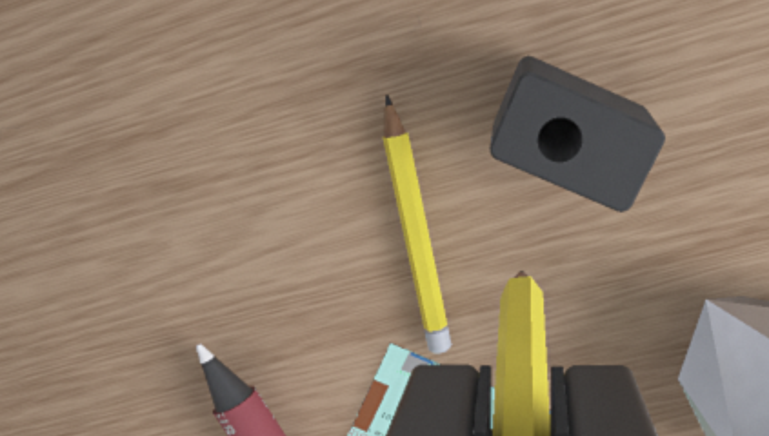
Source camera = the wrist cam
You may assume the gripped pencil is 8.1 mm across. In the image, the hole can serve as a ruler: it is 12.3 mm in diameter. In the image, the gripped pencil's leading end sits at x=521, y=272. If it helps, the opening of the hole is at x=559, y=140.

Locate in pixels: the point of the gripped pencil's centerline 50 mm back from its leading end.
x=521, y=385
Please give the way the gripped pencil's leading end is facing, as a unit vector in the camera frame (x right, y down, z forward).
[0.05, -0.43, 0.90]
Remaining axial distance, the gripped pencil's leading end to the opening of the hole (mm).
Hard to tell from nearly end-on: roughly 53 to 79 mm. A side view would help.
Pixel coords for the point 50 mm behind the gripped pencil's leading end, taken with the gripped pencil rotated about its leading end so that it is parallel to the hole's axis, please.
x=521, y=385
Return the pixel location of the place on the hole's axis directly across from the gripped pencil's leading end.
x=573, y=217
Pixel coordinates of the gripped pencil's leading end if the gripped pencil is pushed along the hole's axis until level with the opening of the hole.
x=522, y=182
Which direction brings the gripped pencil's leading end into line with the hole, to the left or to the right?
Right
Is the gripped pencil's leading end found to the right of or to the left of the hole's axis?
Left
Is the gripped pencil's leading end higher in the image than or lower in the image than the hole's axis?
Lower
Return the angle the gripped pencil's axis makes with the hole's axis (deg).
0°
